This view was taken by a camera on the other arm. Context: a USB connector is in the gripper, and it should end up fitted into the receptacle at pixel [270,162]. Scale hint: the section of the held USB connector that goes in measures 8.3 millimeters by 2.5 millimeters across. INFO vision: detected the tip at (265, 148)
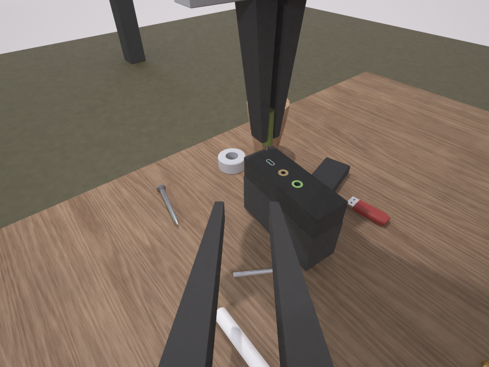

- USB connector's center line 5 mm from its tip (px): (265, 144)
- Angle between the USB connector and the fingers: 0°
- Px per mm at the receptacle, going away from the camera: 0.7
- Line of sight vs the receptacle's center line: 53°
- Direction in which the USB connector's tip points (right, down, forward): [0.01, 0.75, 0.66]
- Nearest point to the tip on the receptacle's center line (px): (270, 152)
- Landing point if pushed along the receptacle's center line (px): (265, 158)
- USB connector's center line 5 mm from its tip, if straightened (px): (265, 144)

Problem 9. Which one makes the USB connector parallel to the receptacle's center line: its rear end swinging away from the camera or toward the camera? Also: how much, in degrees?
Can't tell exactly from this view: probably between 19° toward and 14° away. I'd look again from closer, or from another side.

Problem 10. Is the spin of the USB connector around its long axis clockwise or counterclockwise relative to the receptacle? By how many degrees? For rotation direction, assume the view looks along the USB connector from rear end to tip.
Can't tell exactly from this view: probably between 26° clockwise and 18° counterclockwise. A closer look or another angle would help.

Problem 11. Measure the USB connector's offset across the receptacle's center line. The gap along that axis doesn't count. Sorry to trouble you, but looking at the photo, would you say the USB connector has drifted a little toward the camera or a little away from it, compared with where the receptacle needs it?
away

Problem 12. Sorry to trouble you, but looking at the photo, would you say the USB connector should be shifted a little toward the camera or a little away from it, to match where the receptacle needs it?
toward

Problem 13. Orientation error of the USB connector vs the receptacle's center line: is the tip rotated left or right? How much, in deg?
Can't tell exactly from this view: somewhere between 23° left and 9° right. A closer look or another angle would help.
